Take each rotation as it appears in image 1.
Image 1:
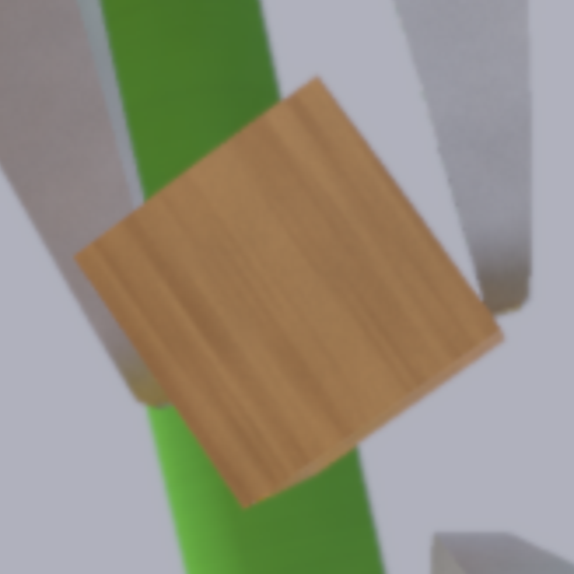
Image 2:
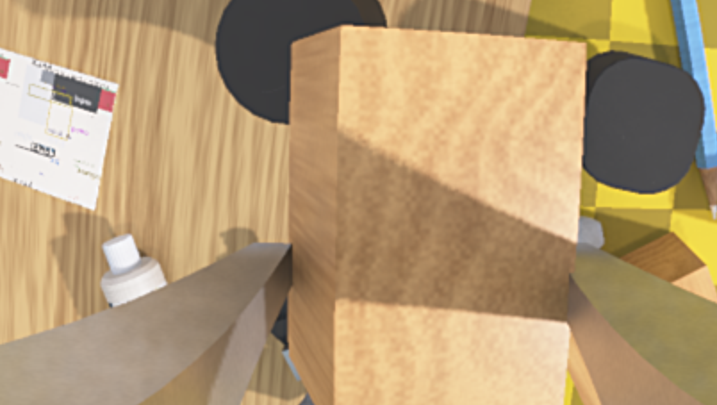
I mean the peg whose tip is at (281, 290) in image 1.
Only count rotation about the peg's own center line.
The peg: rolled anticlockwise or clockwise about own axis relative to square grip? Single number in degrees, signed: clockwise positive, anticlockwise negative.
-19.9
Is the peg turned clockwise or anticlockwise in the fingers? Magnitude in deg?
19.9° anticlockwise
